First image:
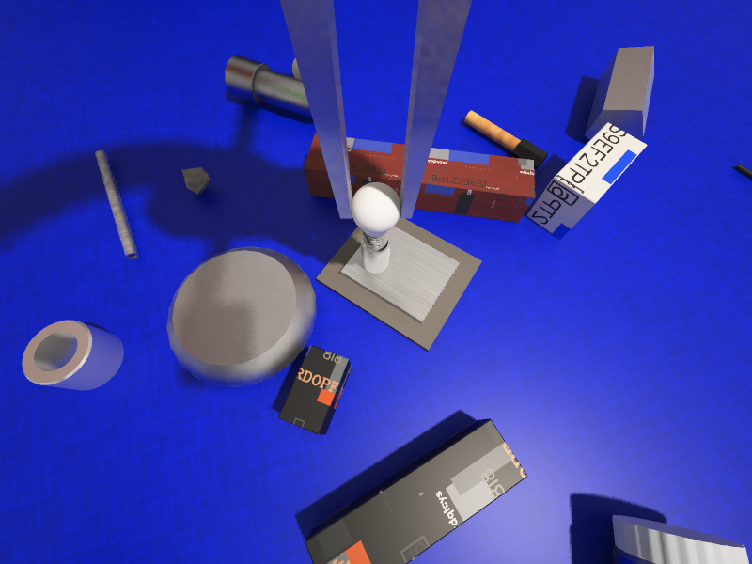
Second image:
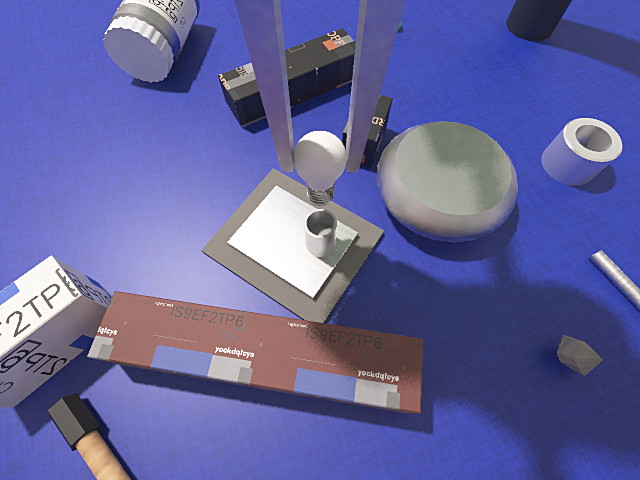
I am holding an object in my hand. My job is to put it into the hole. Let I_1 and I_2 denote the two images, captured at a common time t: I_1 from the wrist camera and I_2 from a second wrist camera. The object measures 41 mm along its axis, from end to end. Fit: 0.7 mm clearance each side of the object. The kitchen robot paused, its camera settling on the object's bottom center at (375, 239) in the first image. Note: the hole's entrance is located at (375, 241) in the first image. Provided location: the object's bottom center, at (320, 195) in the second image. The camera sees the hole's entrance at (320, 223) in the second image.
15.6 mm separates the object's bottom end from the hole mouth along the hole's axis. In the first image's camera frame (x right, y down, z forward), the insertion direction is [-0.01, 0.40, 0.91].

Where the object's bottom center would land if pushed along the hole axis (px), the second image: (320, 210)
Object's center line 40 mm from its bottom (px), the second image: (319, 141)
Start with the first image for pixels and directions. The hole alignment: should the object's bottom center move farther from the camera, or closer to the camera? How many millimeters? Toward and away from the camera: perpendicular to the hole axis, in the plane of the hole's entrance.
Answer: Farther, 8 mm
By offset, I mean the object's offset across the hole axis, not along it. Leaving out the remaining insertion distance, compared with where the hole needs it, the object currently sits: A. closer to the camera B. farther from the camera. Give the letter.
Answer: A
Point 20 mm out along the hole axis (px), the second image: (320, 203)
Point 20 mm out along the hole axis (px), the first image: (375, 222)
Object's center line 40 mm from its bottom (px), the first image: (376, 193)
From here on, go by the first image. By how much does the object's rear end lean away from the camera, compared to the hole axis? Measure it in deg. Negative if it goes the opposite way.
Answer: -1
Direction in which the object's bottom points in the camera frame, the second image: [0.01, 0.45, 0.90]
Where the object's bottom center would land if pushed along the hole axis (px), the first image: (375, 252)
